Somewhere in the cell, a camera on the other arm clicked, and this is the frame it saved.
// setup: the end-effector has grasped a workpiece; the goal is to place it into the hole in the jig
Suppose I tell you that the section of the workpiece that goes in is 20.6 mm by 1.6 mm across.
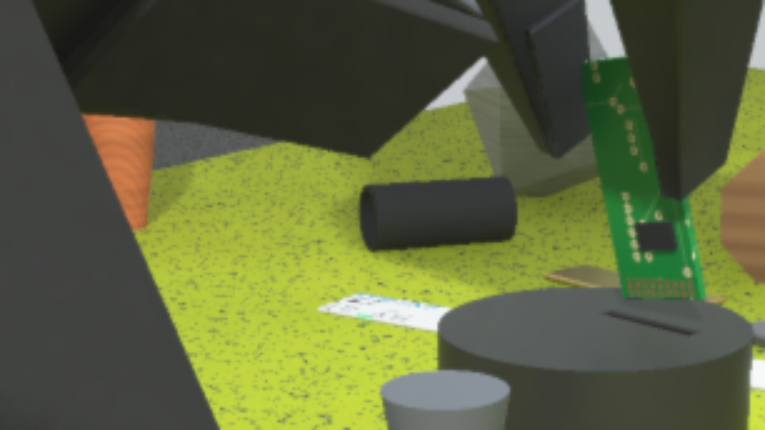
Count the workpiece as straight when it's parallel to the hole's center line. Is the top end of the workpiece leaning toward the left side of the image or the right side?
Left side

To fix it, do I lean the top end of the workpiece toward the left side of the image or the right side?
Right side

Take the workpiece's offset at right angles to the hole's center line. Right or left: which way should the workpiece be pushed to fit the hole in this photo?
It should be pushed to the left.

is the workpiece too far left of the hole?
no

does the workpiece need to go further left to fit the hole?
yes
